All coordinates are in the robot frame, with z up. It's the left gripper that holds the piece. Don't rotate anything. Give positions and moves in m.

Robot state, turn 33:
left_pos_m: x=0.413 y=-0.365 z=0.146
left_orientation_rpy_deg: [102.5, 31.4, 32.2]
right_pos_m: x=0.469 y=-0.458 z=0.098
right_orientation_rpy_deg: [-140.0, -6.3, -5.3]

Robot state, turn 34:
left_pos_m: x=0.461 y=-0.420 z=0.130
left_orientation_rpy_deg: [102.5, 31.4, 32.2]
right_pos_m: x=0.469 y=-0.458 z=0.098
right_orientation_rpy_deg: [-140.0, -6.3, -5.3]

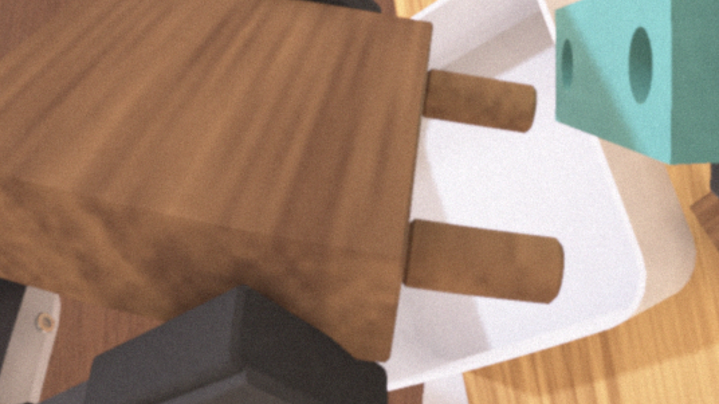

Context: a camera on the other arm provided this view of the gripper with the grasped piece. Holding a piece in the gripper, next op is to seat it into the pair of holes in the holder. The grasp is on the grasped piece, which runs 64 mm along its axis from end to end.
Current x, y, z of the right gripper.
x=0.469 y=-0.458 z=0.098
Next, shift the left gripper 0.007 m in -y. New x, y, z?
x=0.461 y=-0.427 z=0.130
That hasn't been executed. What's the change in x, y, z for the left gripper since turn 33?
x=0.048 y=-0.055 z=-0.016
